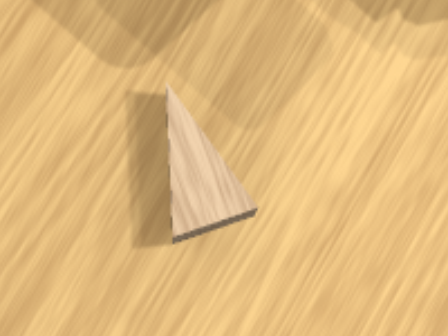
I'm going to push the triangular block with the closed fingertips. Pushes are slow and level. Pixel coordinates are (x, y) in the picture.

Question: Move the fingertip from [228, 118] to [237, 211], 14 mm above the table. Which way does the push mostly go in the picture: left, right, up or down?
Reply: down

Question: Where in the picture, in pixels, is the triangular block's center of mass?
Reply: [198, 180]

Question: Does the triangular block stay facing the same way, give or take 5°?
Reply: No
